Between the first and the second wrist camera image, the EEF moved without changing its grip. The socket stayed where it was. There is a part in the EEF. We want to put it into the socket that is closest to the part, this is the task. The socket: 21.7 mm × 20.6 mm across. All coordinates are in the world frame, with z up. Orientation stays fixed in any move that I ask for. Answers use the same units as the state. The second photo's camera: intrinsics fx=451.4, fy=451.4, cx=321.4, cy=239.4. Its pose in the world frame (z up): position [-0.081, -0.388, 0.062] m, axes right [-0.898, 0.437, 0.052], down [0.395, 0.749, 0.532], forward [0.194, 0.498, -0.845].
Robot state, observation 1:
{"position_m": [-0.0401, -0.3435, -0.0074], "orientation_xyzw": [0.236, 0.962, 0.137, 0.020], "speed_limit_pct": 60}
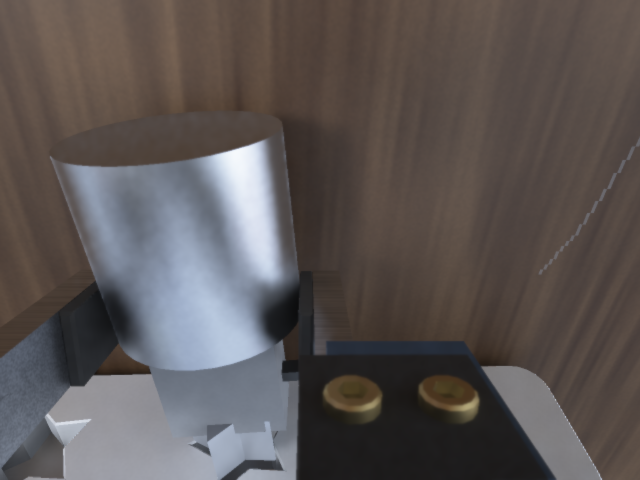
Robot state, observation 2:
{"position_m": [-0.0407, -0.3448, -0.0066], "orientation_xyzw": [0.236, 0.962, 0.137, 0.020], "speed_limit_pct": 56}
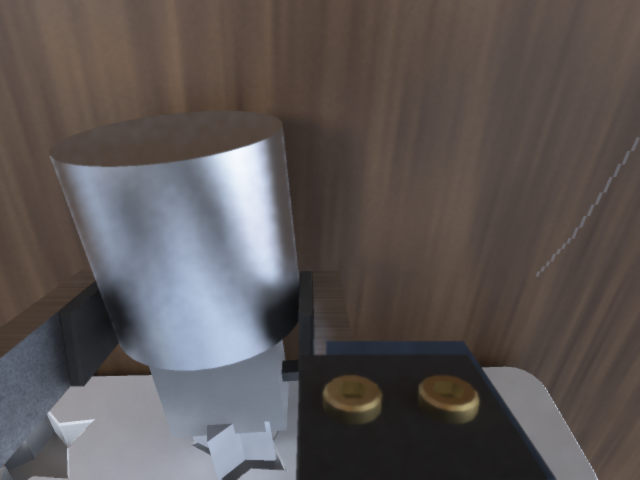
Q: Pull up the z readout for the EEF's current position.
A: -0.0066
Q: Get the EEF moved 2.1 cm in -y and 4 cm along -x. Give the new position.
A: [-0.0807, -0.3658, -0.0066]
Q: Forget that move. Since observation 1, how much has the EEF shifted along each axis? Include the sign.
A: [-0.0006, -0.0013, 0.0008]
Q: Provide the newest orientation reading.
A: [0.236, 0.962, 0.137, 0.020]
